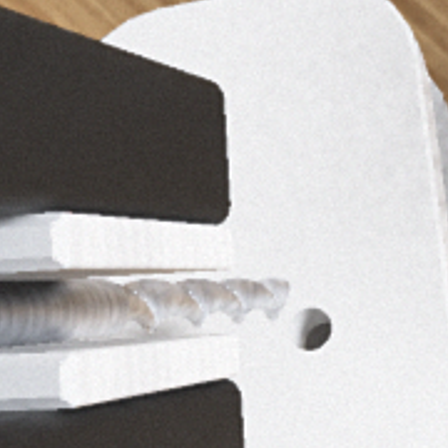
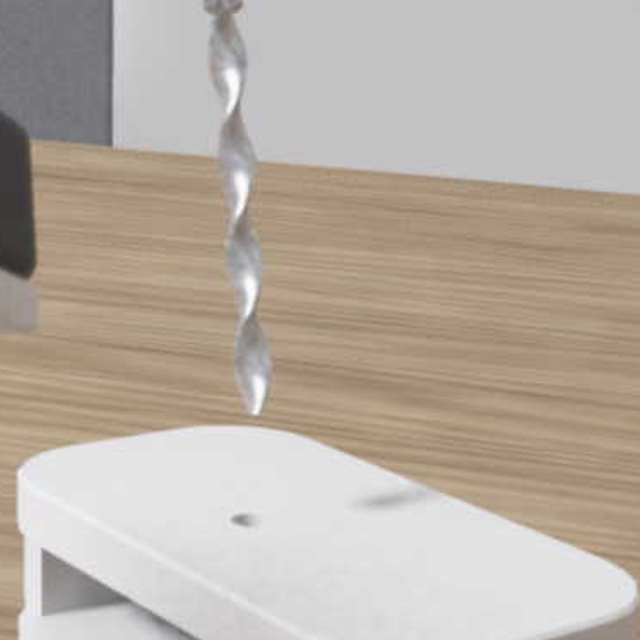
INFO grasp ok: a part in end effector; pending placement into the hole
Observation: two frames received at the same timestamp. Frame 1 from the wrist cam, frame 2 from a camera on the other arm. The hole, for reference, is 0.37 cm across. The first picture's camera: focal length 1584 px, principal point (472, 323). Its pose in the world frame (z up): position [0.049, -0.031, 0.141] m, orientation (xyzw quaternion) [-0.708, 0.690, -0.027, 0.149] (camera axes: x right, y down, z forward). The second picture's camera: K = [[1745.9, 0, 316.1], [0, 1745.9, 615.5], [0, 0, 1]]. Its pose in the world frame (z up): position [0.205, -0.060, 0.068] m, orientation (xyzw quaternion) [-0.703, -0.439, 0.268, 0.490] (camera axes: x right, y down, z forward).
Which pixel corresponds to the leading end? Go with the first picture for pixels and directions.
(277, 298)

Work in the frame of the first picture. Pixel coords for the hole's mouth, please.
(310, 329)

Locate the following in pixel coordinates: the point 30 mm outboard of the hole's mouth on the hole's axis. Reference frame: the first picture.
(184, 213)

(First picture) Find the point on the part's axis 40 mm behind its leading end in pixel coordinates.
(44, 311)

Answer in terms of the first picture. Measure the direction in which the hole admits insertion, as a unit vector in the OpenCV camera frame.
[0.17, 0.25, 0.95]

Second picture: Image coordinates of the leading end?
(256, 413)

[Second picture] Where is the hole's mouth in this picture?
(252, 520)

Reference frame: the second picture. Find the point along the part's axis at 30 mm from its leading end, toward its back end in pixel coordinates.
(226, 41)

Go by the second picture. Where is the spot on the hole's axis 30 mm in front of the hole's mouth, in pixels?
(267, 160)

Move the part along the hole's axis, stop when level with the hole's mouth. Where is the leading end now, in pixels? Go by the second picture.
(252, 520)

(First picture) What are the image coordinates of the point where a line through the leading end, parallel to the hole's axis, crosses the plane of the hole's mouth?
(310, 329)

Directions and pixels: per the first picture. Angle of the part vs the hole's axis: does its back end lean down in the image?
yes

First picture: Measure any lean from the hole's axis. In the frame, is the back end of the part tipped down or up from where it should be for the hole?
down
